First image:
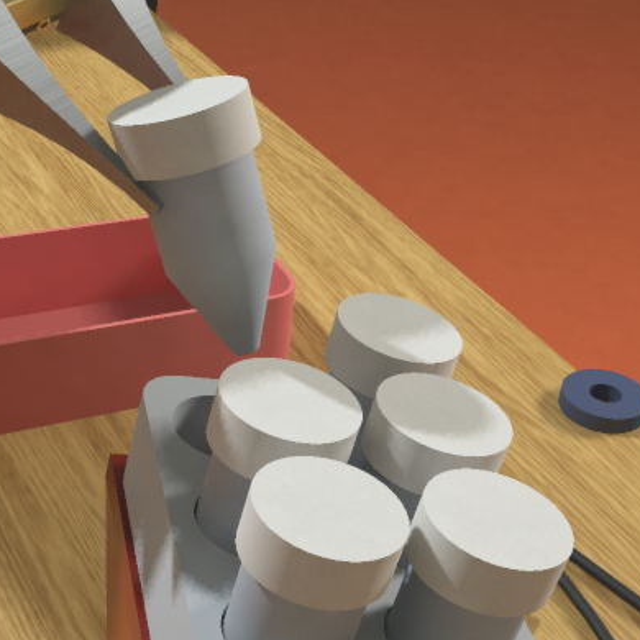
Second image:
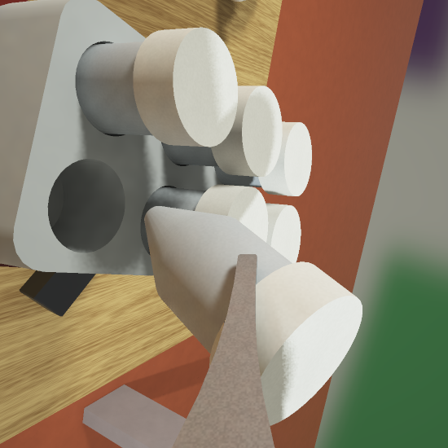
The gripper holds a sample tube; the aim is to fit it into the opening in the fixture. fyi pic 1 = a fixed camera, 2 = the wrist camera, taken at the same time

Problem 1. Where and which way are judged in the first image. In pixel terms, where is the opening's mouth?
(226, 427)
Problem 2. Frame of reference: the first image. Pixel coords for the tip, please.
(245, 349)
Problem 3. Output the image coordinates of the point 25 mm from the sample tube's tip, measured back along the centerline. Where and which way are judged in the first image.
(221, 261)
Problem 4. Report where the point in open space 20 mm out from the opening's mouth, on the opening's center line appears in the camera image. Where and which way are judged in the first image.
(243, 366)
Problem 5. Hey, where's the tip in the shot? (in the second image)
(155, 216)
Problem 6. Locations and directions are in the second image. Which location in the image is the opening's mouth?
(90, 206)
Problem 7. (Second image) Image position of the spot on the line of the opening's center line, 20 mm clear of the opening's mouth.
(139, 211)
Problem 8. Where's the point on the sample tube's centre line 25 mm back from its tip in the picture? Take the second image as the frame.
(202, 260)
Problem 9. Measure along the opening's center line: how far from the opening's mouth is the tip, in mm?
25.8 mm
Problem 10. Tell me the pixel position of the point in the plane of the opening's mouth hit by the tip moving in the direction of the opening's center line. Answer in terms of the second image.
(91, 208)
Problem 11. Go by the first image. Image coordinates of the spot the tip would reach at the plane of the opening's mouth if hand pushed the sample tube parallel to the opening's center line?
(224, 428)
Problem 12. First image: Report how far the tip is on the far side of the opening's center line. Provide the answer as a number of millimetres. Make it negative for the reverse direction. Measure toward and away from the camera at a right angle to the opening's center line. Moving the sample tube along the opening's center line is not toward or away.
-0.7
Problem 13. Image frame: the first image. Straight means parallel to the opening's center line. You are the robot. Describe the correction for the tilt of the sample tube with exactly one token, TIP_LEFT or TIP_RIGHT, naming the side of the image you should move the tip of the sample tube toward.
TIP_LEFT
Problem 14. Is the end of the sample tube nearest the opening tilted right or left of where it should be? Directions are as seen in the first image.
right
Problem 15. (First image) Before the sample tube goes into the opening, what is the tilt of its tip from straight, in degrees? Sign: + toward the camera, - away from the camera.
+3°
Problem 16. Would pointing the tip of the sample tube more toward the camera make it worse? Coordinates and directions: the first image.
Yes
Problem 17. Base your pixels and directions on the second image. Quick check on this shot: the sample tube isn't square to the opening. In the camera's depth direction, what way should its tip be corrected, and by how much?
Toward the camera, 14°
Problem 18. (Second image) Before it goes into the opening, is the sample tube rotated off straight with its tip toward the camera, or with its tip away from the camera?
It's rotated with its tip away from the camera.
